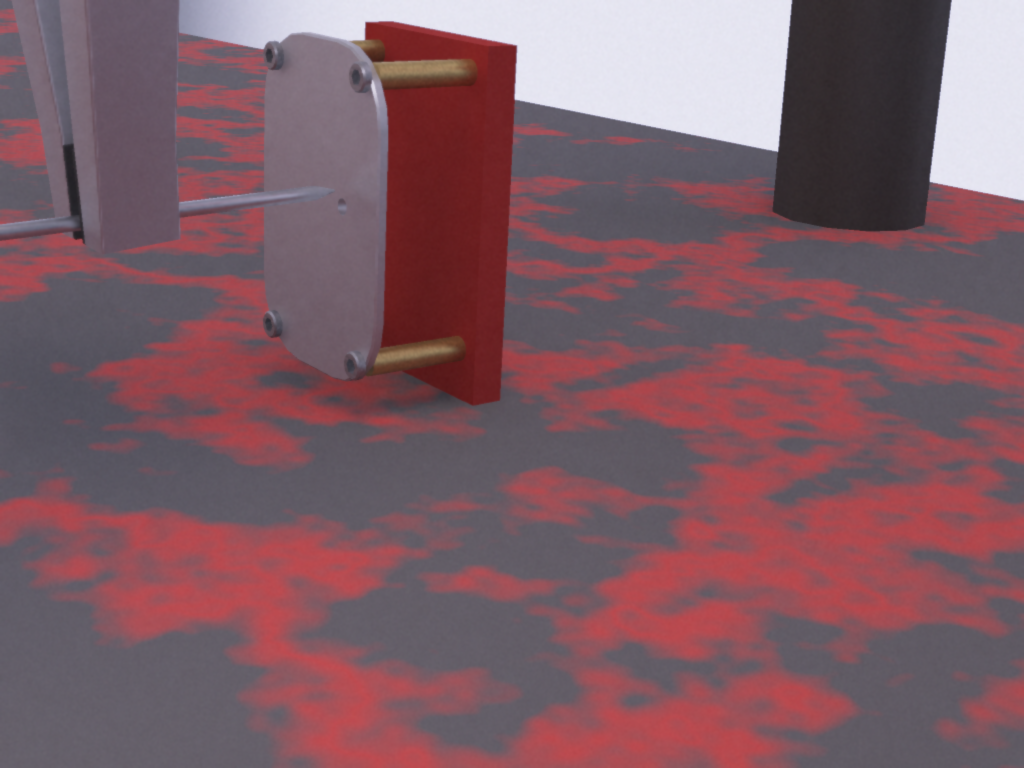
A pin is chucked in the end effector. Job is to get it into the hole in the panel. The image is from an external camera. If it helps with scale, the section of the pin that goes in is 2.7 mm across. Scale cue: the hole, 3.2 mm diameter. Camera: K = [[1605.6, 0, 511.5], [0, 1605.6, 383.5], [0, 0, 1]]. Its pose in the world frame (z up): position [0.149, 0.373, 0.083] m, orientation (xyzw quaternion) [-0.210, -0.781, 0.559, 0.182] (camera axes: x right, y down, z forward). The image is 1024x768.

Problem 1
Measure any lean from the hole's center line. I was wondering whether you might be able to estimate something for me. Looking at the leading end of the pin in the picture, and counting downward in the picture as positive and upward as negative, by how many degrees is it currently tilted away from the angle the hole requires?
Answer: -2°
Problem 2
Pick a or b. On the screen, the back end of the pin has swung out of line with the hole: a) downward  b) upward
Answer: a
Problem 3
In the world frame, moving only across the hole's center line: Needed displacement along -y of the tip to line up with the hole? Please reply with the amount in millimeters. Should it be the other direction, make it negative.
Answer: 0.3
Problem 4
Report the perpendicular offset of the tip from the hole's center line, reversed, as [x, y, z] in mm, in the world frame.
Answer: [0.0, -0.3, -3.3]
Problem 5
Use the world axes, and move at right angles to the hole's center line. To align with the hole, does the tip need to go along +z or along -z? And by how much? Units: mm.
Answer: -z, 3.3 mm
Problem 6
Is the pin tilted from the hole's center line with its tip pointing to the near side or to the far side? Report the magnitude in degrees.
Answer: near side, 4°
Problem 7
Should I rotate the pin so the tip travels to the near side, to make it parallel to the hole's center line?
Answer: no
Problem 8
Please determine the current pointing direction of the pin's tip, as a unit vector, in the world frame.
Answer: [-1.00, -0.03, 0.04]
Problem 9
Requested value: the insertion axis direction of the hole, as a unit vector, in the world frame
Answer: [-1.00, -0.08, 0.00]
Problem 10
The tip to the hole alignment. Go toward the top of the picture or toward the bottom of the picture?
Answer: down
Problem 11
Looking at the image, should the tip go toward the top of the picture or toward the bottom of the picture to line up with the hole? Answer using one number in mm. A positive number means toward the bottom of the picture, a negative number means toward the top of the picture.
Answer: 3.2
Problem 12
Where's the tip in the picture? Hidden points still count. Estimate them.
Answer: [334, 190]
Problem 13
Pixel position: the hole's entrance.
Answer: [342, 206]
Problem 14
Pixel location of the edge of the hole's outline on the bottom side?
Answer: [343, 215]
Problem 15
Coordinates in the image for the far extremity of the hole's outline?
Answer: [337, 207]
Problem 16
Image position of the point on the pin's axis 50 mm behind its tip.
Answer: [74, 223]
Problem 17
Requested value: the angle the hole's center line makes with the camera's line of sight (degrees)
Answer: 59°
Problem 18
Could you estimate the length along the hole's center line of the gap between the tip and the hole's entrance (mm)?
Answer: 1.9 mm
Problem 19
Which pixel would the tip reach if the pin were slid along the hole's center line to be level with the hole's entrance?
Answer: [343, 189]
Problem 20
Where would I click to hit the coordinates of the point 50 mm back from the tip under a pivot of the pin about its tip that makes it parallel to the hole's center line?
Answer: [79, 213]
